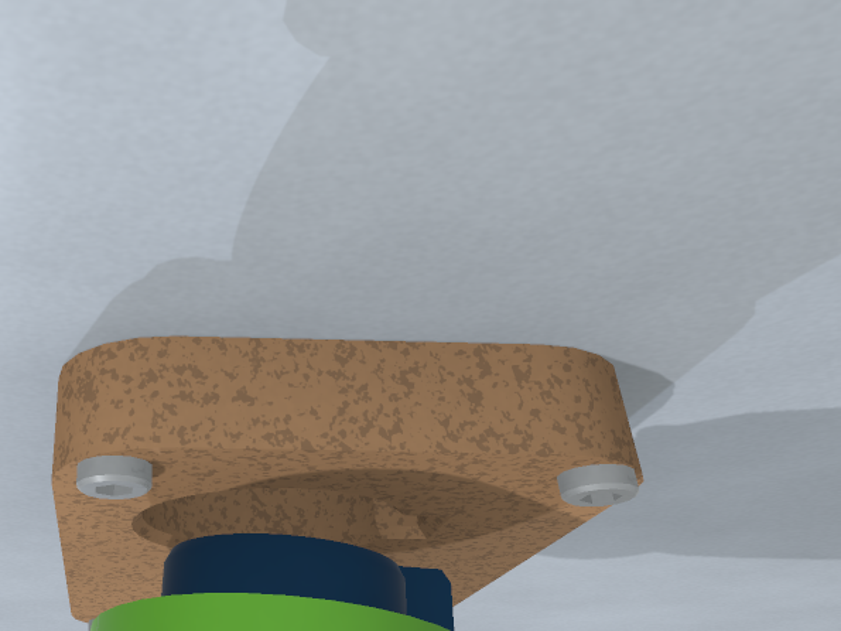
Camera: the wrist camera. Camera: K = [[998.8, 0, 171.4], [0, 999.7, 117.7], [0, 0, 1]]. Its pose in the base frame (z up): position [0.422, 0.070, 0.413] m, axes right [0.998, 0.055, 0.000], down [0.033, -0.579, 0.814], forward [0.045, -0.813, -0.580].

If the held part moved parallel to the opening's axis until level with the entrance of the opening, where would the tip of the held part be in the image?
(281, 532)

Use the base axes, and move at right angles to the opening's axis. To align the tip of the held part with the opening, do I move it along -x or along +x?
-x

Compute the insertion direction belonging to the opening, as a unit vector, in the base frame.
[0.00, 0.00, -1.00]

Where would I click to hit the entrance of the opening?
(267, 525)

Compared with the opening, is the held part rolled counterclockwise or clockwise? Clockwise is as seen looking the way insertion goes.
counterclockwise

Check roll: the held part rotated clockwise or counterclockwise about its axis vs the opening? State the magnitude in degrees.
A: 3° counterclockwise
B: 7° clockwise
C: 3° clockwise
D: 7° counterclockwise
D

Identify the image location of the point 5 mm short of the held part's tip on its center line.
(282, 618)

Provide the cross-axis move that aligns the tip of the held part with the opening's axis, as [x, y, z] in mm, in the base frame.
[-1.8, 2.5, 0.0]

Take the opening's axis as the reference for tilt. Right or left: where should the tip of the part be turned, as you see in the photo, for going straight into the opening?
left

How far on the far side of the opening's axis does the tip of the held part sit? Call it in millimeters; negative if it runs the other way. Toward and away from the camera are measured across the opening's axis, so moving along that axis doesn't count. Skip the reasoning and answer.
2.7

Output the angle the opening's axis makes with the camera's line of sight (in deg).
77°

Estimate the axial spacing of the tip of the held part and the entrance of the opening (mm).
3.0 mm

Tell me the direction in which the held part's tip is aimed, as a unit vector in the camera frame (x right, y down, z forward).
[0.09, -0.81, 0.59]

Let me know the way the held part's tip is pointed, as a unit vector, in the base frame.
[0.09, 0.00, -1.00]

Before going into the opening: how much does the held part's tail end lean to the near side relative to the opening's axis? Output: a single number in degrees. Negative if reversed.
1

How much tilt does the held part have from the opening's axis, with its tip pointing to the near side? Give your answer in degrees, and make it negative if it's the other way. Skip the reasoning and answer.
-1

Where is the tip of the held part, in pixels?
(283, 563)
